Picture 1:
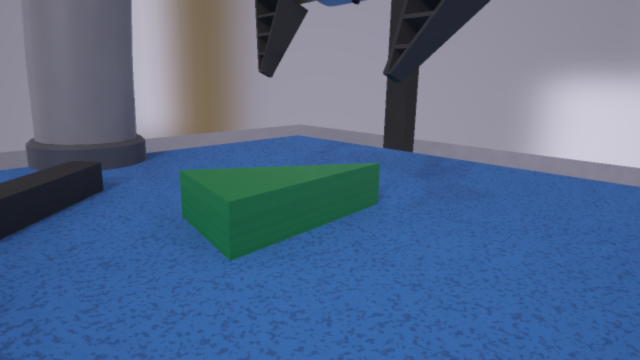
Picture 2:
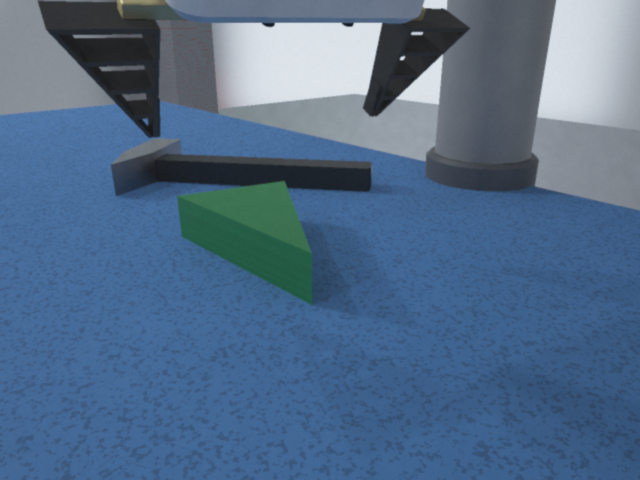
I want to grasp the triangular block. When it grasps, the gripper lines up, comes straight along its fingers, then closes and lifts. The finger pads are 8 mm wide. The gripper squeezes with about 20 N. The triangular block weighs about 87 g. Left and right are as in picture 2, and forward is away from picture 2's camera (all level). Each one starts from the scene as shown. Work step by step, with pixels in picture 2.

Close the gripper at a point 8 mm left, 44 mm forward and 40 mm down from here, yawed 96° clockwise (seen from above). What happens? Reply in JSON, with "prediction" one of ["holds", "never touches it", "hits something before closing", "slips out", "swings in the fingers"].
Open fingertips: (243, 158) and (299, 204)
Their height above the table: 35 mm
Way in: clear.
Between the pads: nothing. They close 9 mm short of it.
Answer: {"prediction": "never touches it"}

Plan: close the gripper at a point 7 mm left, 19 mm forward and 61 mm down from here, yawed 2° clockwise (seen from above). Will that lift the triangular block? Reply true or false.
Open fingertips: (168, 244) and (349, 212)
Their height above the table: 14 mm
Way in: clear.
The fingers overlap it by 14 mm from their tips.
Width at the pads: 42 mm
Once gripped, the pads press on it about 15° from head-on.
Weight: about 87 g
Center of mass: (255, 227)
The pads can hold that.
Answer: true

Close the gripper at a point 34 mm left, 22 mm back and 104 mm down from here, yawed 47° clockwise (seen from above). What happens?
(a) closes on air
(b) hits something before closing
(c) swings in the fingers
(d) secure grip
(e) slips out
Open fingertips: (122, 317) and (307, 353)
Their height above the table: -28 mm
Way in: a finger hits the table at (85, 284).
Answer: b
